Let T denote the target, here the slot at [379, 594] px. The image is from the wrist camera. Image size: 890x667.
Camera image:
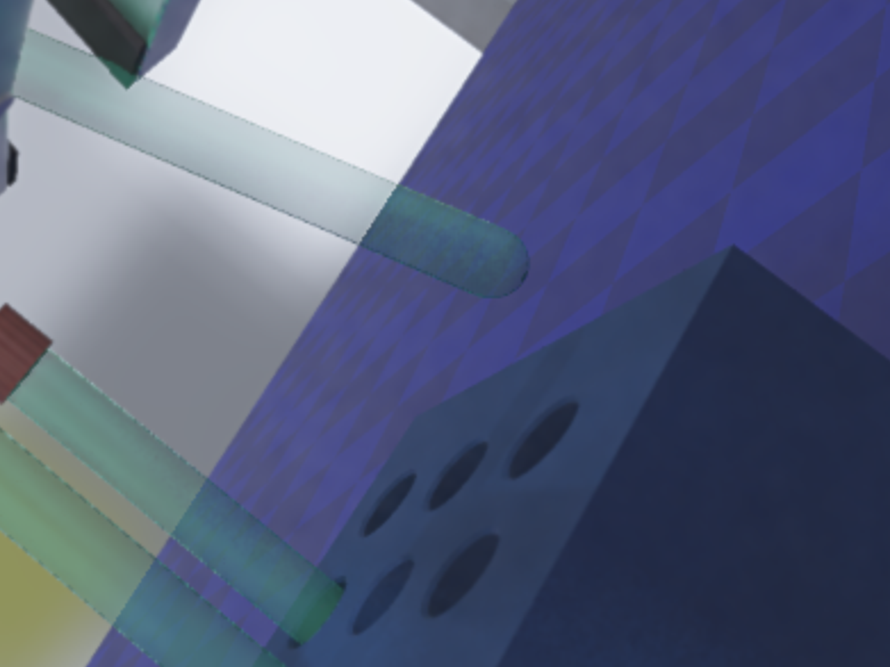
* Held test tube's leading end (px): x=524, y=277
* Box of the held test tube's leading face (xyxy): [516, 262, 532, 292]
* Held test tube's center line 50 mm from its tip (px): x=128, y=108
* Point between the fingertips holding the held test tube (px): x=10, y=65
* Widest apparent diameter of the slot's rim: 94 px
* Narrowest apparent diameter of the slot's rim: 27 px
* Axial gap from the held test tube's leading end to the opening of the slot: 8 mm
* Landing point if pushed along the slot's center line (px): x=580, y=320
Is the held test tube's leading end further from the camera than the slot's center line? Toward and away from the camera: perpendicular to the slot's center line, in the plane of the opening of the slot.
Yes
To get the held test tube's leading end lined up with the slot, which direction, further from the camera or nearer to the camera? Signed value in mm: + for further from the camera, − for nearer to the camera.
-11
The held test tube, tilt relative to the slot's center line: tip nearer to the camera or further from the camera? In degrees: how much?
Further, 1°
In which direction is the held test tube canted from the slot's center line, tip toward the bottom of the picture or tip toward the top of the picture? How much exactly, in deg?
Up, 15°
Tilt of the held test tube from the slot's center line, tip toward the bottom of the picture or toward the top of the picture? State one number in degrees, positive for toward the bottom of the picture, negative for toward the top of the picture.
-15
